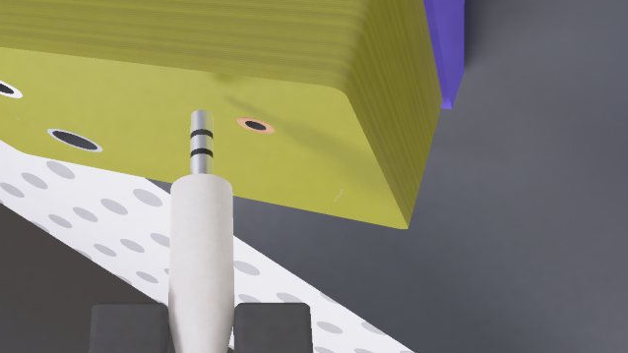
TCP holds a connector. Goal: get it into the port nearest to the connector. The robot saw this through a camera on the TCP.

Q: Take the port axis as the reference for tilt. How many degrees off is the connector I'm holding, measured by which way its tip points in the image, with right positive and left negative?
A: -15°
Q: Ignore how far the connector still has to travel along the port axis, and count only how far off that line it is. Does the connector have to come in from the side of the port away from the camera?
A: No
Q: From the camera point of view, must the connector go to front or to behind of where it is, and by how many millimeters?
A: To behind, 12 mm
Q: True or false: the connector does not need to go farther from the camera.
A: False
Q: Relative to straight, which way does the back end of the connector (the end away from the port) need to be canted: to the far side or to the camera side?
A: Far side
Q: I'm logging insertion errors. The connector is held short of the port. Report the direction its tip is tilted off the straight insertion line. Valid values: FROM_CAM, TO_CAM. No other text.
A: FROM_CAM
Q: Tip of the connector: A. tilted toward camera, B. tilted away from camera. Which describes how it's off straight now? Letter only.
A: B
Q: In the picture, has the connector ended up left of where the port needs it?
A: Yes
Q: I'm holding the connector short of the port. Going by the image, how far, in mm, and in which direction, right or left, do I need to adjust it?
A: 9 mm, right
